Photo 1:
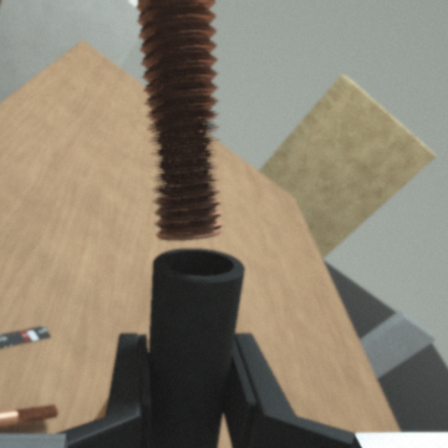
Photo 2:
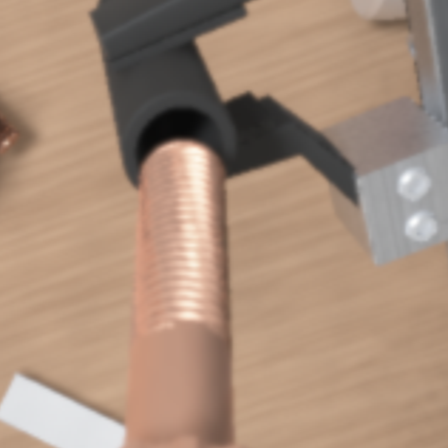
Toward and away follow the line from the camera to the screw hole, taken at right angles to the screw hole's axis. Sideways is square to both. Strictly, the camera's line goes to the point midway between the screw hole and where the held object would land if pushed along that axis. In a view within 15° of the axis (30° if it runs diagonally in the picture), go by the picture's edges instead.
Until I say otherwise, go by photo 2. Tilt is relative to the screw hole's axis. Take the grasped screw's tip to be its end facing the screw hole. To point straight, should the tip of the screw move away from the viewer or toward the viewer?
away

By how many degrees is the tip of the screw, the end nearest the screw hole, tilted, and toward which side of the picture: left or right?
9° to the right

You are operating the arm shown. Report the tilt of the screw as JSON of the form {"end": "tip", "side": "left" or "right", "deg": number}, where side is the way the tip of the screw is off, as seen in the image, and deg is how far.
{"end": "tip", "side": "right", "deg": 9}

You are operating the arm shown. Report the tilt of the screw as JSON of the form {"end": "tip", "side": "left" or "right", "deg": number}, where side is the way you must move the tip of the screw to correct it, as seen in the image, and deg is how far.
{"end": "tip", "side": "left", "deg": 9}

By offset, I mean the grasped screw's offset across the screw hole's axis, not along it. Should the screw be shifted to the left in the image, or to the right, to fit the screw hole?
It should be shifted to the right.

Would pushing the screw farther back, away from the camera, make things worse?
Yes

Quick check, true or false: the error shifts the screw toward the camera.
False

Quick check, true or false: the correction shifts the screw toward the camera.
True
